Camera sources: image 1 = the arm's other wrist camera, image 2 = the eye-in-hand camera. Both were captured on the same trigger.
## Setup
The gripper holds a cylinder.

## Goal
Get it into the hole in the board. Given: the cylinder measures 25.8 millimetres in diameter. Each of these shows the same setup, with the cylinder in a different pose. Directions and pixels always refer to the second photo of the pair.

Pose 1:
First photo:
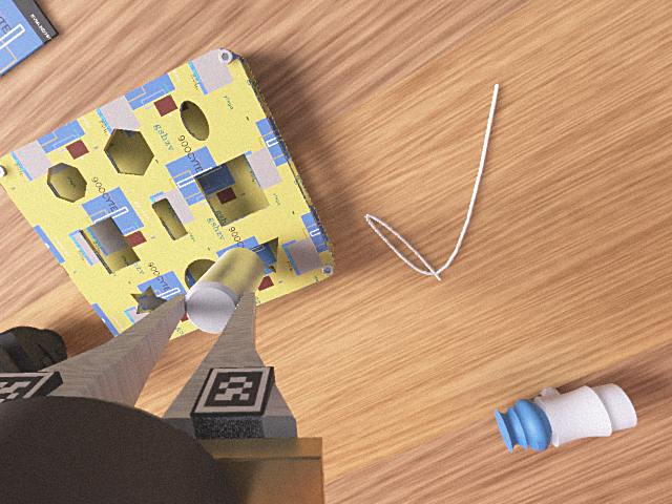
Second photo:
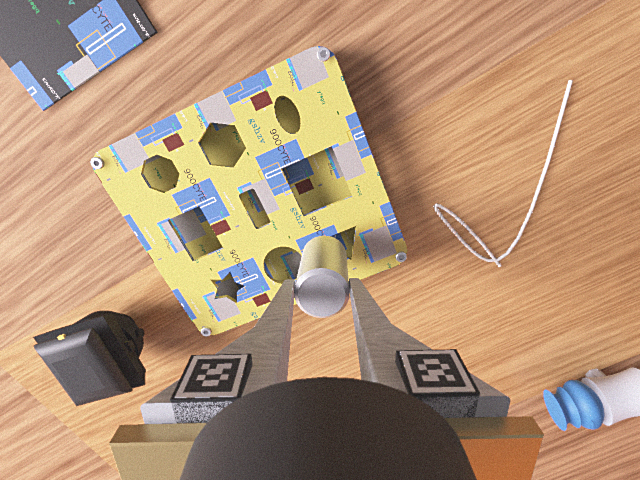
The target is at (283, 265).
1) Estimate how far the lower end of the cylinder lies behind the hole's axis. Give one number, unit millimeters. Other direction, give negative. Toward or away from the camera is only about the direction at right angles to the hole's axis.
-14.1

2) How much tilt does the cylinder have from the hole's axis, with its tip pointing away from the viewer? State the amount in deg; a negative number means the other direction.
1.6

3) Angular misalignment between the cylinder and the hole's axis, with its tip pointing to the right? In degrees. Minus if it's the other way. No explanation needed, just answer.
2.8
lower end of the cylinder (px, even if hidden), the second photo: (324, 255)
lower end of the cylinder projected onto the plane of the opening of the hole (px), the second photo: (324, 248)
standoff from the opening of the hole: 10.9 mm

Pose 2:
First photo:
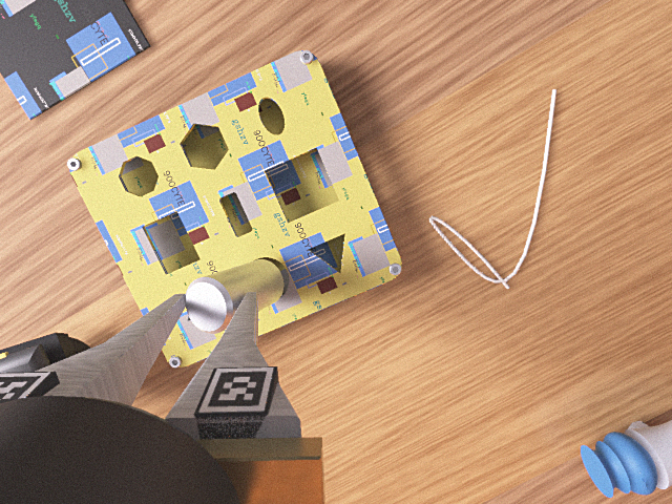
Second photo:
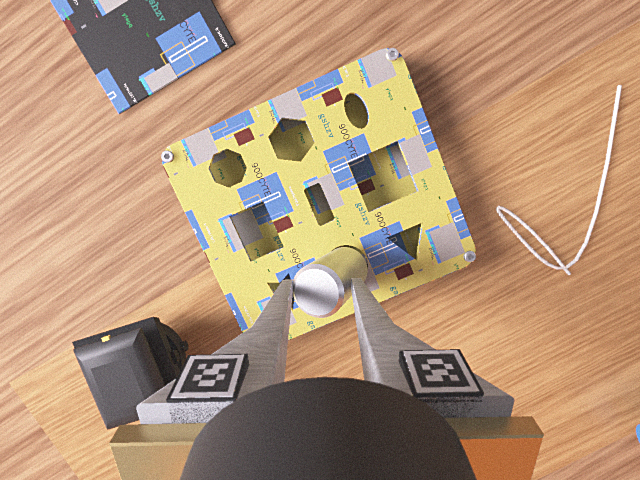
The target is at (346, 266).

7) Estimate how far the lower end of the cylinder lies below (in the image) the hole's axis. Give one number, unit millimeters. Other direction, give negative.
0.1

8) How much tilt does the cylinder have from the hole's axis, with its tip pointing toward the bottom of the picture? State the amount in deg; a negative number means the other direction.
-1.2

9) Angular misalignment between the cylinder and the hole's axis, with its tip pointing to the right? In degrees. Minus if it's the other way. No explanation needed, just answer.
20.5
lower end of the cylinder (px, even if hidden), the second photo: (346, 268)
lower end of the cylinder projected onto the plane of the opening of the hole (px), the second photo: (346, 266)
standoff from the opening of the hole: 4.0 mm
